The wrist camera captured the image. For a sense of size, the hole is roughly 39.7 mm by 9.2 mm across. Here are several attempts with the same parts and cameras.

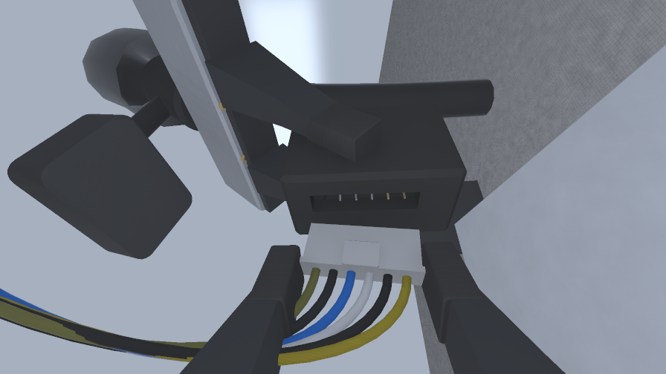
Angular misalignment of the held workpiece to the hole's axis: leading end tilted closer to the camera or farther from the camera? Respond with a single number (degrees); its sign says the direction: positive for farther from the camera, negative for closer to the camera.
+1

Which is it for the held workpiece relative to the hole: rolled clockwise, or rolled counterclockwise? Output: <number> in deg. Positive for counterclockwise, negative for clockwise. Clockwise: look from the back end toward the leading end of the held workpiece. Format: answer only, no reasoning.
0
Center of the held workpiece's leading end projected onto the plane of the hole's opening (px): (362, 216)
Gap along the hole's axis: 7.6 mm

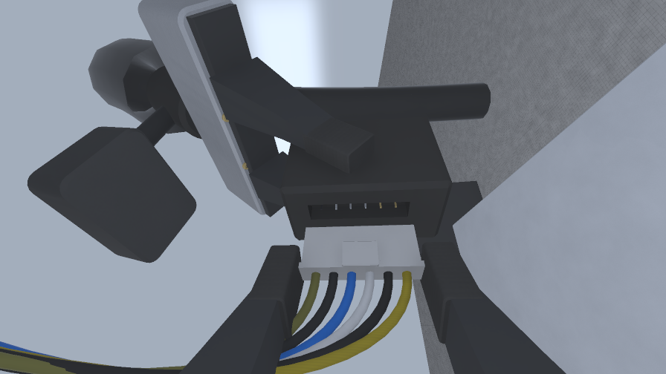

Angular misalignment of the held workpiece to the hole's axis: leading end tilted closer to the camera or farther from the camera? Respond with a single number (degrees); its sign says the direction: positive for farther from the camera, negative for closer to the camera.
0

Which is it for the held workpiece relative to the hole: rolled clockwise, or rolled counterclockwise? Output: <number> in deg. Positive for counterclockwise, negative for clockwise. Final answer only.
0
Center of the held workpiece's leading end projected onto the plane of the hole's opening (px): (358, 211)
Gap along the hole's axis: 10.4 mm
